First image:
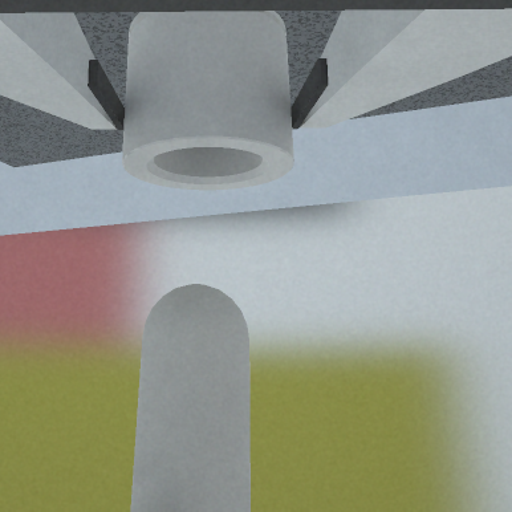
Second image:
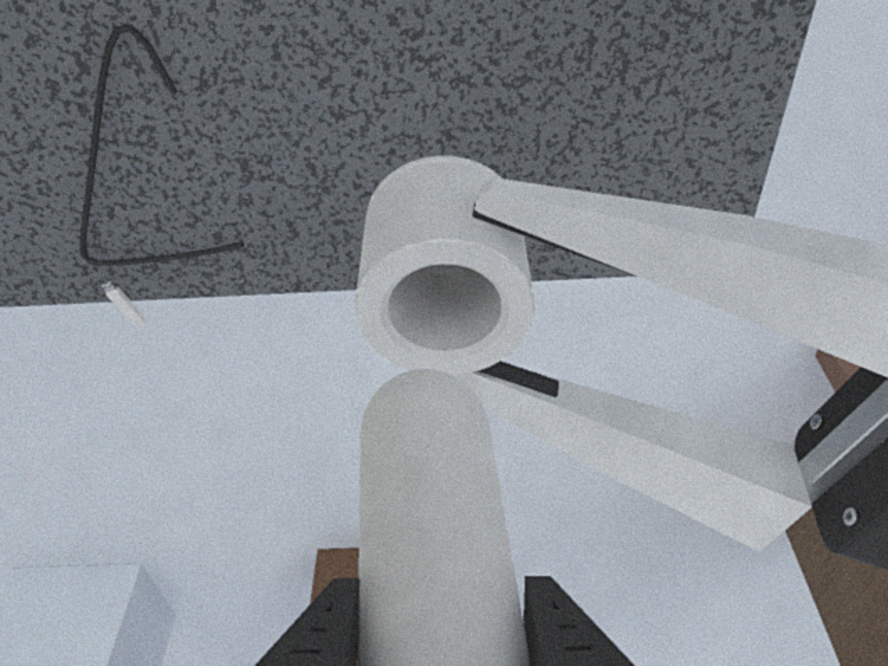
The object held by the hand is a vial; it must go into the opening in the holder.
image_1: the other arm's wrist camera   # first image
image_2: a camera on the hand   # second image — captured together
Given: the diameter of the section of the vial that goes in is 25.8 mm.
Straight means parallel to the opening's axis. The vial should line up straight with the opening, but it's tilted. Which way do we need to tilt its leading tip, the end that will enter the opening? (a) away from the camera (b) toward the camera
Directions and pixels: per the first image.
b
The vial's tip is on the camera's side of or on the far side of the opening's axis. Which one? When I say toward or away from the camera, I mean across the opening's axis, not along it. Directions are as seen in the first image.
Far side
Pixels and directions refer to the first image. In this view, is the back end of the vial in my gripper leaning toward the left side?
Yes
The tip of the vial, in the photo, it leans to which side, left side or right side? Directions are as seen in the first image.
right
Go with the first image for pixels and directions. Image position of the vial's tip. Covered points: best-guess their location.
[197, 285]
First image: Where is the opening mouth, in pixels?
[207, 167]
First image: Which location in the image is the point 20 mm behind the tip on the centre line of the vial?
[194, 372]
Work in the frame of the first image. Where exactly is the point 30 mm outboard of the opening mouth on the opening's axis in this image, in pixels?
[208, 287]
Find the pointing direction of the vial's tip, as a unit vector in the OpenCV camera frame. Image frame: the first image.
[0.03, -0.89, 0.45]
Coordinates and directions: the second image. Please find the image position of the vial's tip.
[421, 387]
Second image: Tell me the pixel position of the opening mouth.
[444, 314]
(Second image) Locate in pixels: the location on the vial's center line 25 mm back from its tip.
[429, 485]
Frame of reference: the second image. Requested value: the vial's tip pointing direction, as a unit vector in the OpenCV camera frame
[-0.08, -0.67, 0.74]
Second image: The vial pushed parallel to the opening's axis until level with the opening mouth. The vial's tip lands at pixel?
[423, 300]
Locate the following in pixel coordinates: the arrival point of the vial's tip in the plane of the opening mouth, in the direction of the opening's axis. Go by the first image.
[197, 174]
